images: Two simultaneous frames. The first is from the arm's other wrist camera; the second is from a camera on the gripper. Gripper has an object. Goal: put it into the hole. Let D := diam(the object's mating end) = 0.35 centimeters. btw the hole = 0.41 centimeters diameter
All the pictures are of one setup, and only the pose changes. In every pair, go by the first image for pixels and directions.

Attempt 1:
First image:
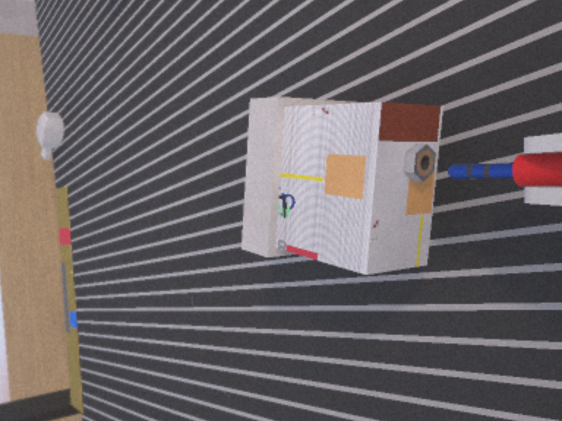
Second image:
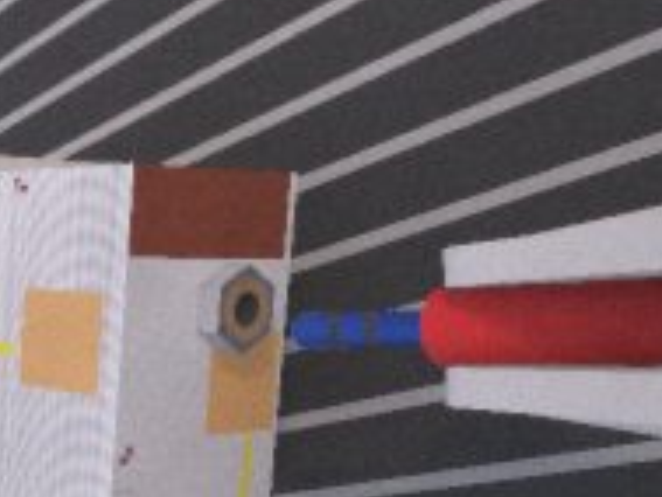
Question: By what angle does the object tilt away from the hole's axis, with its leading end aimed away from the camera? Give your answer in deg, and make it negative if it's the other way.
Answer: 0
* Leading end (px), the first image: [450, 171]
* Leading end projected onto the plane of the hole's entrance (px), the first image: [422, 169]

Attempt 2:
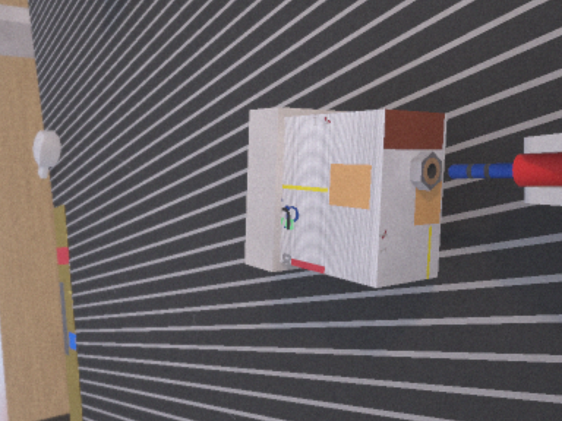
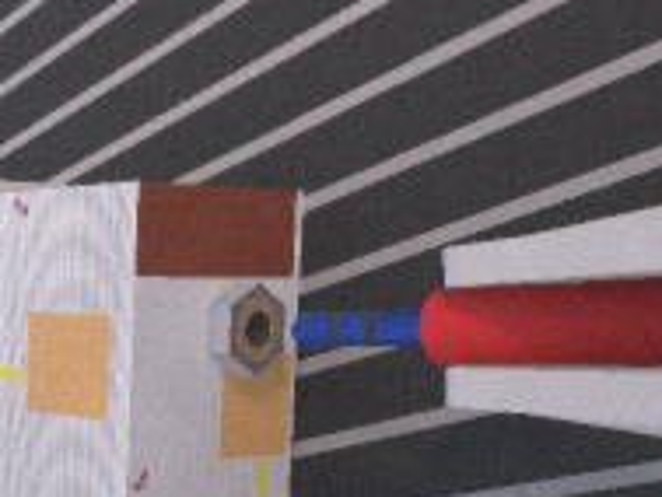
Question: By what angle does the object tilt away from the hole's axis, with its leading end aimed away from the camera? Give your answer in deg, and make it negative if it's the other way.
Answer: 0
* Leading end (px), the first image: [450, 171]
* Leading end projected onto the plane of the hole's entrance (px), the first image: [434, 171]

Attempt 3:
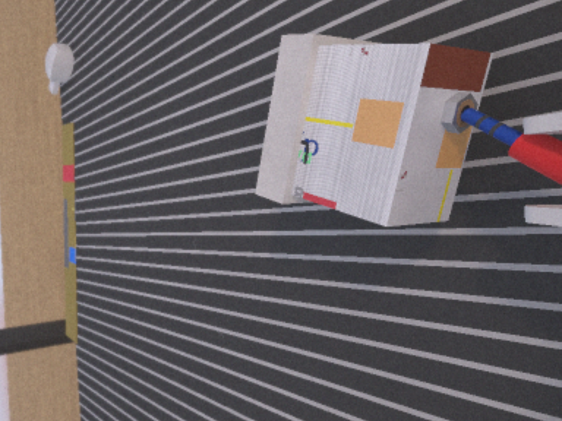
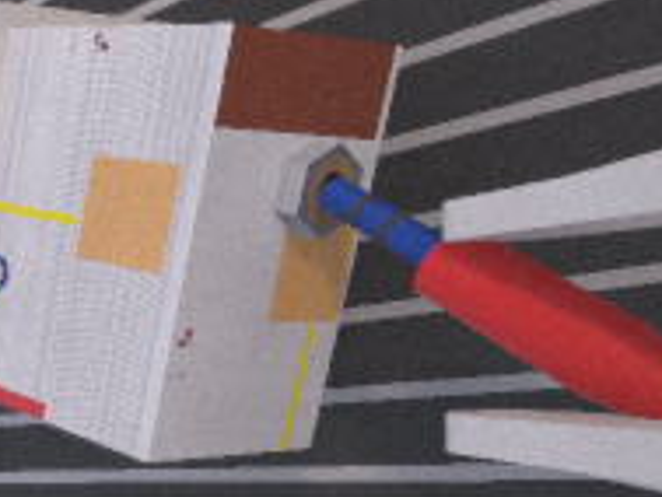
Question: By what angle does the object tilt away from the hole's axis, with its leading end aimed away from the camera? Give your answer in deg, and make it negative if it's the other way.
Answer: 1
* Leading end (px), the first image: [465, 113]
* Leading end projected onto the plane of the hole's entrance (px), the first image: [462, 112]

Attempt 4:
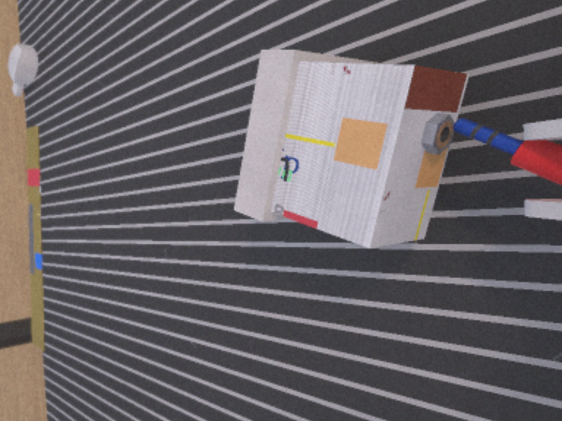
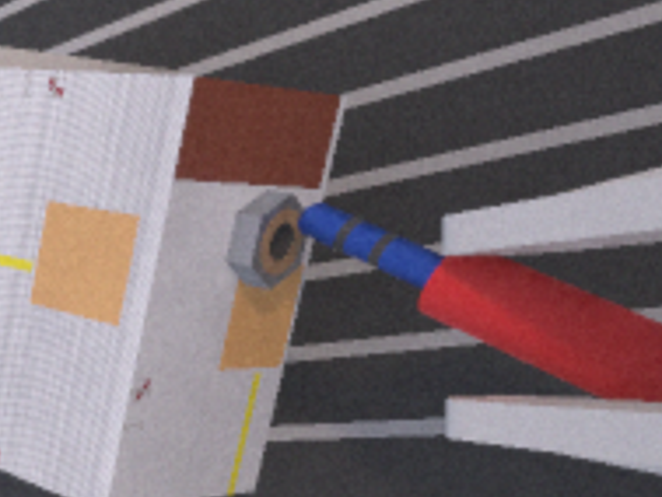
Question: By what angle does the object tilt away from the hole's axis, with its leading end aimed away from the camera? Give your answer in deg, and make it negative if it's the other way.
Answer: -5
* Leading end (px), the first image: [456, 123]
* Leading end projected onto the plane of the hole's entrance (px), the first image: [448, 122]
